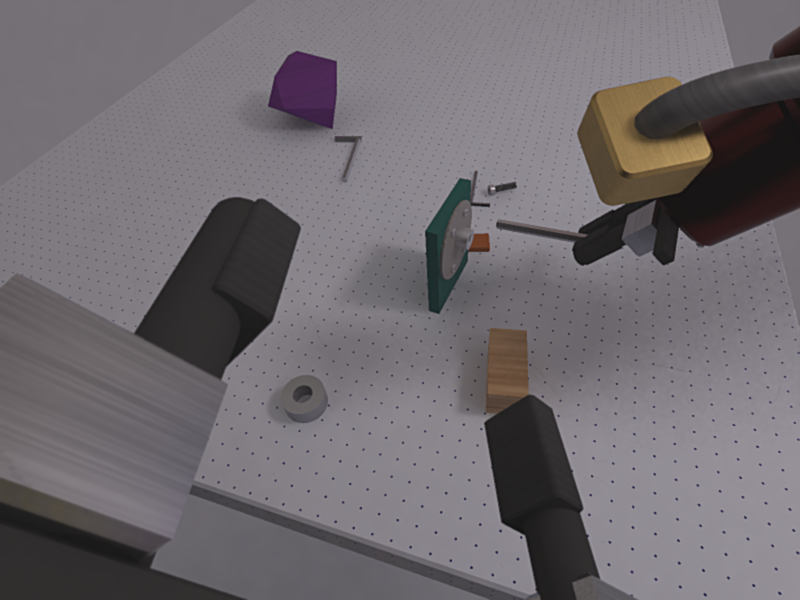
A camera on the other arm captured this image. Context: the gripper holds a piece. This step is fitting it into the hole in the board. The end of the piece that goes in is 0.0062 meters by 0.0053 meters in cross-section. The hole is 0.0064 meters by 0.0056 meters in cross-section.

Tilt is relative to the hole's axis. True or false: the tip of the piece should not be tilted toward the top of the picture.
False
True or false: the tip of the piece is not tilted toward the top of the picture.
True
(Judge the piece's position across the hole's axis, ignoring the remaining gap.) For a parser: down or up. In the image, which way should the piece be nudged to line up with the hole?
down
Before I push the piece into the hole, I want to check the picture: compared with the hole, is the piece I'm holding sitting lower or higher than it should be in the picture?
higher
